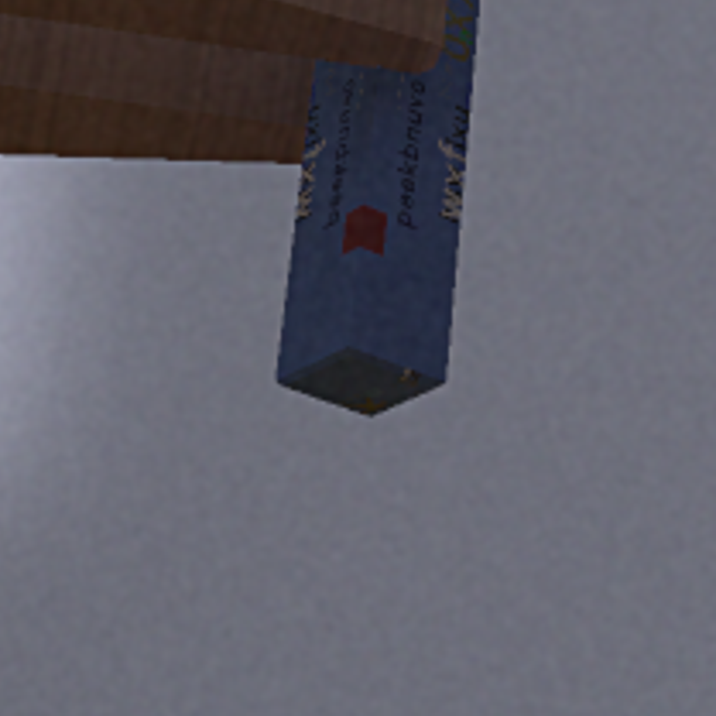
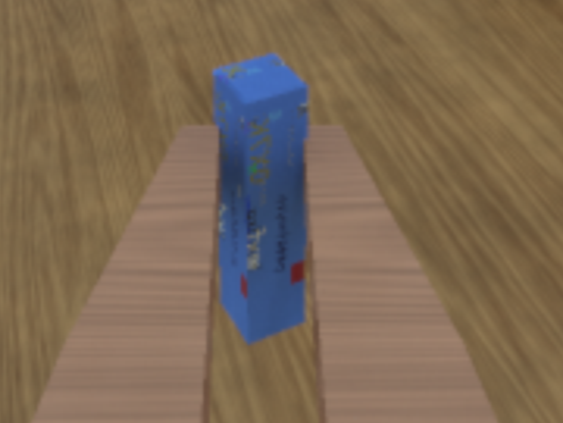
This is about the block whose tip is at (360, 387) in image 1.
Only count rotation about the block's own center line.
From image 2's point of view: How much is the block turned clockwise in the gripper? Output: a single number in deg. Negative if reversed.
-27.1

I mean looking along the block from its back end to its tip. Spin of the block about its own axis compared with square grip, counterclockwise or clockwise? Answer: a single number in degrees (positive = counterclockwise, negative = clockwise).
27.1

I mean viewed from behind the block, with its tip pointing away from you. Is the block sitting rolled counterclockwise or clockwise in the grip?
Counterclockwise

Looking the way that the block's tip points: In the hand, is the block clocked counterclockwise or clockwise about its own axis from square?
Counterclockwise
